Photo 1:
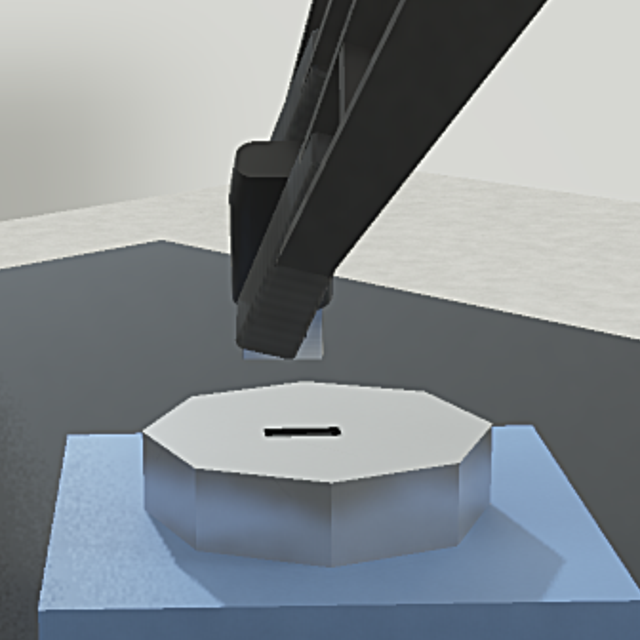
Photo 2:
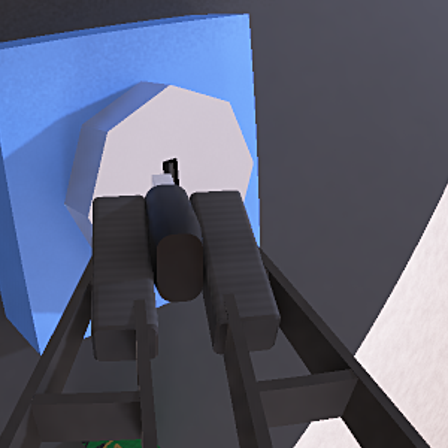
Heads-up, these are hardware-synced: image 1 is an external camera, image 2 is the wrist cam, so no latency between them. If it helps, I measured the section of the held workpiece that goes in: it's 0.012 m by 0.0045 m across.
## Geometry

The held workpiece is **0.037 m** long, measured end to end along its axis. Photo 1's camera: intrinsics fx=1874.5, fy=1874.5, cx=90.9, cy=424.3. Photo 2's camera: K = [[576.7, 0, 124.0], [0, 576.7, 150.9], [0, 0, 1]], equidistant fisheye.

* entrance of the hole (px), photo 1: [302, 432]
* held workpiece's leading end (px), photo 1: [282, 350]
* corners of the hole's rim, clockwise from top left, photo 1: [263, 428], [339, 426], [342, 435], [265, 437]
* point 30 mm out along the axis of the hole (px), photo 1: [302, 250]
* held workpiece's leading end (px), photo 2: [161, 199]
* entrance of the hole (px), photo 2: [171, 181]
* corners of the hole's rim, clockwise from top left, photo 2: [162, 161], [177, 157], [180, 200], [166, 205]
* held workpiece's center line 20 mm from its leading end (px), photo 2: [170, 231]
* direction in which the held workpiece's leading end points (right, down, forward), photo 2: [-0.02, -0.24, 0.97]
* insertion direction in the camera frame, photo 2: [-0.53, -0.17, 0.83]
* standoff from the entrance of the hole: 17.9 mm
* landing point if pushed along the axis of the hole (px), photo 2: [120, 182]
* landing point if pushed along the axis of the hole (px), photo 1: [282, 462]
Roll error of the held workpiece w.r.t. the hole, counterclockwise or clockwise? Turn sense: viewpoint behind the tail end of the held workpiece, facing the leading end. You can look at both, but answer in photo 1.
clockwise
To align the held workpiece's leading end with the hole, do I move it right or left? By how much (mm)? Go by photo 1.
right, 3.1 mm
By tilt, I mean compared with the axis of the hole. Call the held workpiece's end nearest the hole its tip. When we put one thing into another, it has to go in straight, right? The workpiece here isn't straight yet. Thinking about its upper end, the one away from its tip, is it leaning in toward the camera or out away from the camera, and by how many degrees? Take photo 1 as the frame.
In toward the camera, 30.8 degrees.
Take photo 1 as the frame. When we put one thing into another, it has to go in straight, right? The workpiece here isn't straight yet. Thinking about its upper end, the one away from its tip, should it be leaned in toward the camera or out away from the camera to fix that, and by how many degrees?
Out away from the camera, 30.8 degrees.
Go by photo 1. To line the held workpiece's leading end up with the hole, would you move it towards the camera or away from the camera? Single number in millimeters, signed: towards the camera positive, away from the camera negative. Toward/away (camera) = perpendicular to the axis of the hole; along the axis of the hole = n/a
-16.0
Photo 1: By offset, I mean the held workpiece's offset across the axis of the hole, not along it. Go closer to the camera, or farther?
Farther.
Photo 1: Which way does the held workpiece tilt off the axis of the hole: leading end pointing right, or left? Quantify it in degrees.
left, 0.2°
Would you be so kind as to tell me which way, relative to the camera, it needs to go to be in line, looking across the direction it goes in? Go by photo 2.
Away from the camera
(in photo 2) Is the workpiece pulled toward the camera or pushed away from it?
pulled
